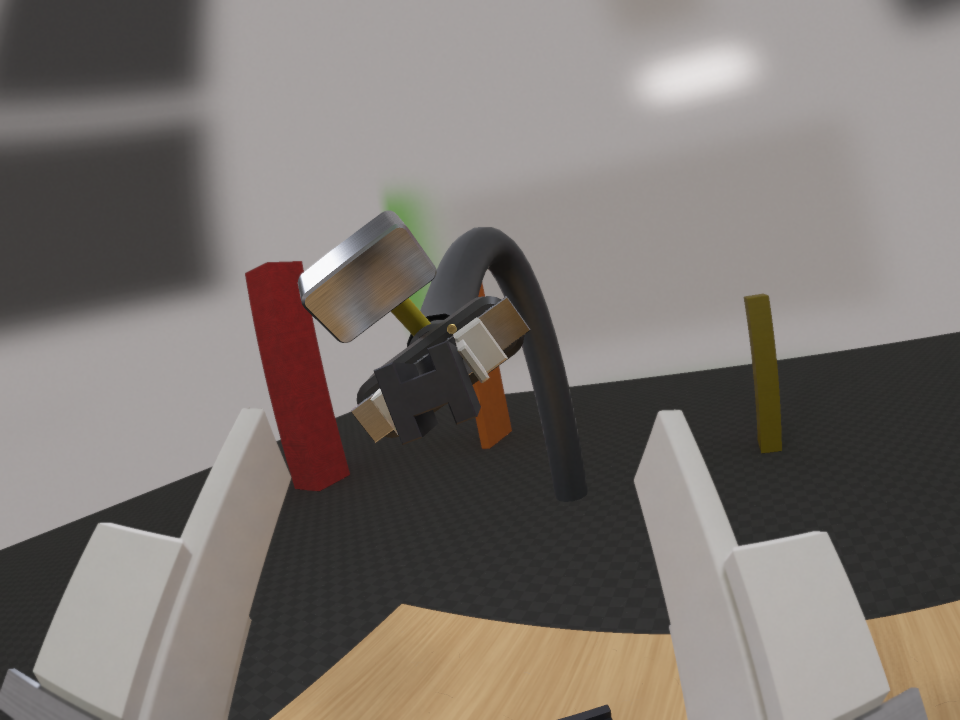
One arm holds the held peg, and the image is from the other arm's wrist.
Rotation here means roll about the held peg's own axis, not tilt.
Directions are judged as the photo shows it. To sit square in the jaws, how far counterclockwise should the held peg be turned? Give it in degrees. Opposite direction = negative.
14
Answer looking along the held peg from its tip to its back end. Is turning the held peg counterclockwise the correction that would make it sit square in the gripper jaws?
yes
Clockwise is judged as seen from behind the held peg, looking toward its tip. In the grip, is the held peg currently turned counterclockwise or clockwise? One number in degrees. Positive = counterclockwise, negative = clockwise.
14
